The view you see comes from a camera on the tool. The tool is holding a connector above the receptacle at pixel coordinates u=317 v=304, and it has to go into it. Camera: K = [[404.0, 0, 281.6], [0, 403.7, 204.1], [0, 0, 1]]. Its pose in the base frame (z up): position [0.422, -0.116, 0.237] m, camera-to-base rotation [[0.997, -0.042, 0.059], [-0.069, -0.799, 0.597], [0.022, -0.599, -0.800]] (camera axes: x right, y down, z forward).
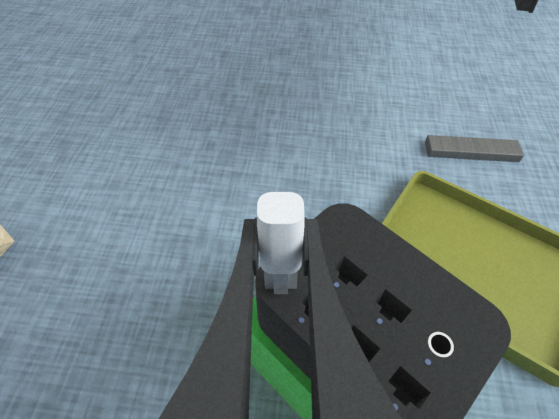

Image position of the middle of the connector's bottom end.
(280, 281)
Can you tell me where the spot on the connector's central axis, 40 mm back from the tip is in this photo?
(280, 212)
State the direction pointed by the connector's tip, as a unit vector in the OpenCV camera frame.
[0.00, 0.65, 0.76]
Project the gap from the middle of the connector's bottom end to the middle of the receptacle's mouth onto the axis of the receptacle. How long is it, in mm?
3.0 mm
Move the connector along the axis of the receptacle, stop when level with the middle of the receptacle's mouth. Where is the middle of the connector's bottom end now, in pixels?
(280, 284)
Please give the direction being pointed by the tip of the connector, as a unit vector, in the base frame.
[0.02, -0.06, -1.00]
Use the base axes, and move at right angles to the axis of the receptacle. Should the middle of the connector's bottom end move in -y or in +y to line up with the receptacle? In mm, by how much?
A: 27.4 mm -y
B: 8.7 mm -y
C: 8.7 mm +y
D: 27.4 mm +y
B
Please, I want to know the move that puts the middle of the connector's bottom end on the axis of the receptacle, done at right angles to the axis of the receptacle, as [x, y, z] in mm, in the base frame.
[12.7, -8.7, 0.0]
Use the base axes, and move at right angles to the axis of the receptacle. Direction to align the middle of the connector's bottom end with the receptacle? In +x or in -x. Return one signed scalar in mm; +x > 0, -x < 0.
12.7
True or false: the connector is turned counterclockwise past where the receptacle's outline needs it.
True
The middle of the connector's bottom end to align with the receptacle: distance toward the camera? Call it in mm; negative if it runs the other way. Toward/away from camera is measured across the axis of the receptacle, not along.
5.8
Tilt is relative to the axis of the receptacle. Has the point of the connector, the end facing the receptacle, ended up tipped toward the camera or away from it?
Toward the camera
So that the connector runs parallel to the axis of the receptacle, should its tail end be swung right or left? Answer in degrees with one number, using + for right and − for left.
2
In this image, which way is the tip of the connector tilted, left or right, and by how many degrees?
Right, 2 degrees
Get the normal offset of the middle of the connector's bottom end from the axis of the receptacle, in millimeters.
15.4 mm
